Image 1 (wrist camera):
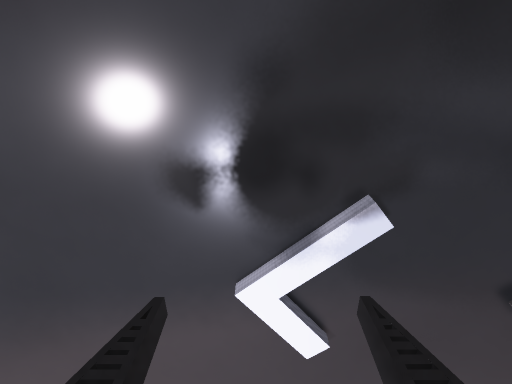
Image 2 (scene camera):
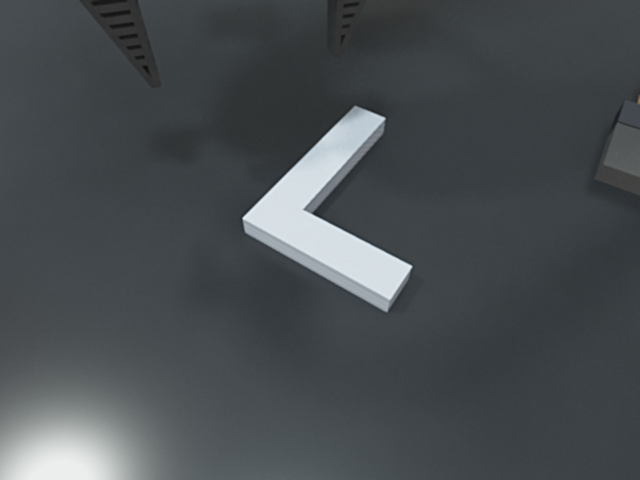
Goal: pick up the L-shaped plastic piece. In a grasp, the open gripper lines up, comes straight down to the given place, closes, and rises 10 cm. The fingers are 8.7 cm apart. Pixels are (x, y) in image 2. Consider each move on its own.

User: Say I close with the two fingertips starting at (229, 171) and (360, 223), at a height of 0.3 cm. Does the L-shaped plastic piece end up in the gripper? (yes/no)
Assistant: yes

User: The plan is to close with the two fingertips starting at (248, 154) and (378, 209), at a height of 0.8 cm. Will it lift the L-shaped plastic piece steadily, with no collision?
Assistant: Yes

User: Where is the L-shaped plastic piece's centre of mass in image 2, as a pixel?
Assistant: (327, 200)

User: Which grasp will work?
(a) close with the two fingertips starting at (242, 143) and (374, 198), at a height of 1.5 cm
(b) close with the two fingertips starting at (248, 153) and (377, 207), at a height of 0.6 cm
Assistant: (b)

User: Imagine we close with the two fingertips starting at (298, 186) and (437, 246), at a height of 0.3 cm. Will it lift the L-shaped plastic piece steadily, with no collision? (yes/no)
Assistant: no

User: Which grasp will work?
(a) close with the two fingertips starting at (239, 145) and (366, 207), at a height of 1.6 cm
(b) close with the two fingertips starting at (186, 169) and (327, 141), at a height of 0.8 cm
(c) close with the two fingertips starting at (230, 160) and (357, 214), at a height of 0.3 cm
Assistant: (c)

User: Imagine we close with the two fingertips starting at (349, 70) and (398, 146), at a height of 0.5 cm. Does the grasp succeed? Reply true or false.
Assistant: false
